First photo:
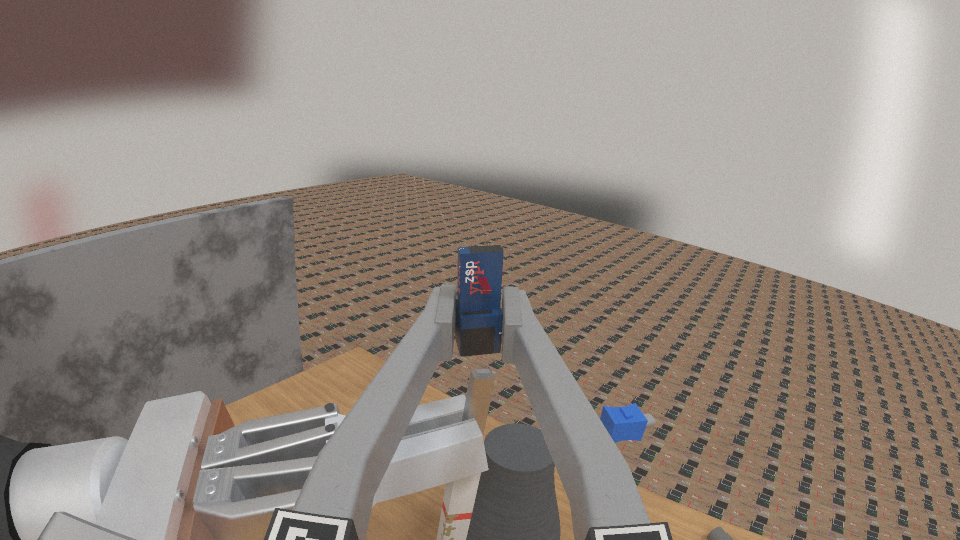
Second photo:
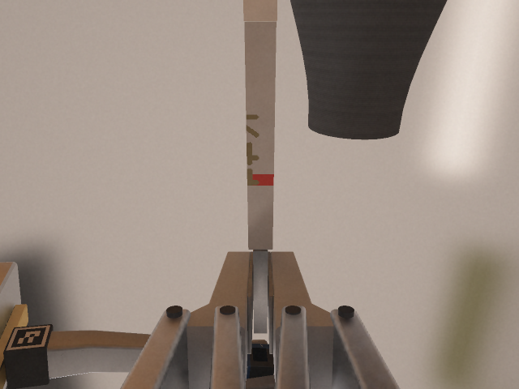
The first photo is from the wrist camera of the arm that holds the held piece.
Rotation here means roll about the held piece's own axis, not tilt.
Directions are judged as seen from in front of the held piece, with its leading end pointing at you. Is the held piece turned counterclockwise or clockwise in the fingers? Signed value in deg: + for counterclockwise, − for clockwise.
-12.7

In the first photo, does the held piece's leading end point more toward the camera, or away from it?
Away

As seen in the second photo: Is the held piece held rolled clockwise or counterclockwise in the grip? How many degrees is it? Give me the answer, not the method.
12.7 degrees clockwise

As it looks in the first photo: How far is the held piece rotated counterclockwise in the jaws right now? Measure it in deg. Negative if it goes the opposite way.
12.7
